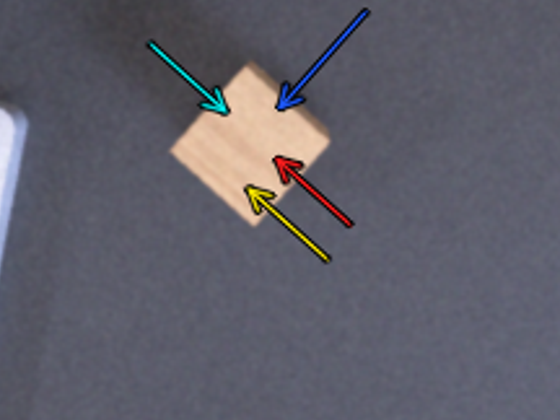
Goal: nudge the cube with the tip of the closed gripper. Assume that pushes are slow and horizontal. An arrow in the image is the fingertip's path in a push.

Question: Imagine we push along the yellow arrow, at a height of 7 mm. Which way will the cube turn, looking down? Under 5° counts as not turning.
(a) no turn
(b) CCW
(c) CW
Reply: c
